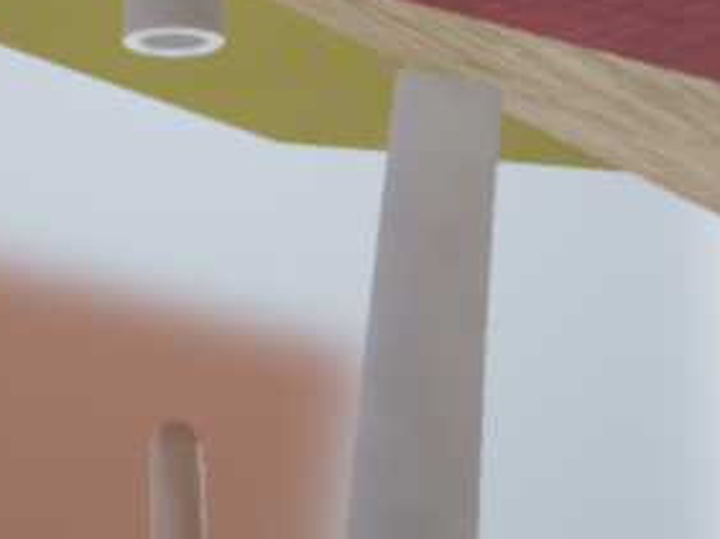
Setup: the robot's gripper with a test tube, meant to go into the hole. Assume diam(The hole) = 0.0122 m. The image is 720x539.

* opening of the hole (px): x=173, y=43
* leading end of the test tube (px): x=174, y=419
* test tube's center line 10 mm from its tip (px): x=177, y=490
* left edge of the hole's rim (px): x=139, y=43
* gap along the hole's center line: 0.0609 m
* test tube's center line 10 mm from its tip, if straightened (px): x=174, y=490
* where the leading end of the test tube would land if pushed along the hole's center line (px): x=174, y=63
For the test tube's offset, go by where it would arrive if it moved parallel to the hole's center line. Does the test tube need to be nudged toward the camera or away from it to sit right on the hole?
Toward it
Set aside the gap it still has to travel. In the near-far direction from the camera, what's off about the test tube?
It's too far from the camera.
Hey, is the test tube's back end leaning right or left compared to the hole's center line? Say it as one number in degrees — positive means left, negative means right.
-2
